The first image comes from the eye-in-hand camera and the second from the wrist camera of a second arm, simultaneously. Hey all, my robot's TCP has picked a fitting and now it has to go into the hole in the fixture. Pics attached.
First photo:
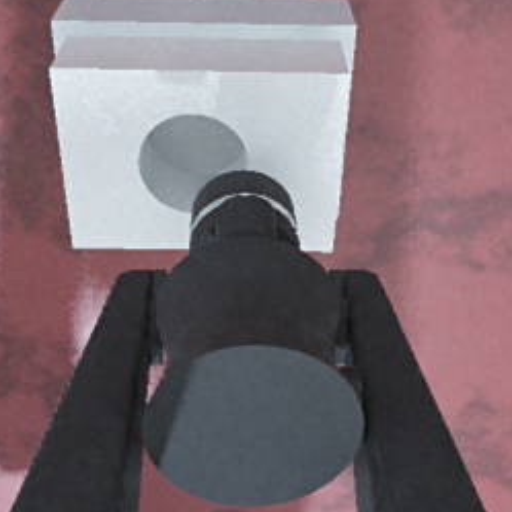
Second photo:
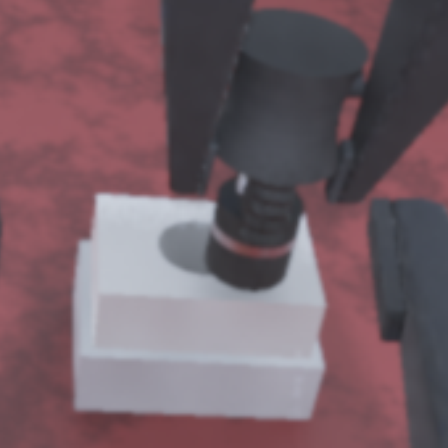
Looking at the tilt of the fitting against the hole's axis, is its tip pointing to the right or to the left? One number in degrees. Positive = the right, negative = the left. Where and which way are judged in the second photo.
-1
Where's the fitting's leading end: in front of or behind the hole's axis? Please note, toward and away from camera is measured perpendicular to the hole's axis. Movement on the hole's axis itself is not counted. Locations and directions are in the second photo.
in front
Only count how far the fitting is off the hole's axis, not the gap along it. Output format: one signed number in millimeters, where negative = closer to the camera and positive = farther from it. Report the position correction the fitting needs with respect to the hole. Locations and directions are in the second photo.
7
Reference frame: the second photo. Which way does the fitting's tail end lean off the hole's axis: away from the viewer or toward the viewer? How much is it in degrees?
away, 2°
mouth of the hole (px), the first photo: (193, 165)
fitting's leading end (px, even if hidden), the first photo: (242, 214)
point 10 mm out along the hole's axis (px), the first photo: (190, 192)
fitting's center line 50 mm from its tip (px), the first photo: (251, 390)
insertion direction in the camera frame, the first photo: [0.00, -0.60, 0.80]
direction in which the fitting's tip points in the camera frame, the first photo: [-0.03, -0.57, 0.82]
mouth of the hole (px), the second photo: (200, 247)
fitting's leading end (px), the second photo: (245, 266)
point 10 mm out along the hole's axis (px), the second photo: (207, 213)
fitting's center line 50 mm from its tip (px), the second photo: (290, 76)
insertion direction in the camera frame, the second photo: [-0.14, 0.78, 0.61]
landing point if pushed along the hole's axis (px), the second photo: (243, 274)
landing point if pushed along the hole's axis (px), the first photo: (242, 208)
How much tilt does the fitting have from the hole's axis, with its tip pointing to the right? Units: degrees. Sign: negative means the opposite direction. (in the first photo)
-1
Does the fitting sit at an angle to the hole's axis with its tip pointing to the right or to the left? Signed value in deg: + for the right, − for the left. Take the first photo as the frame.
-1
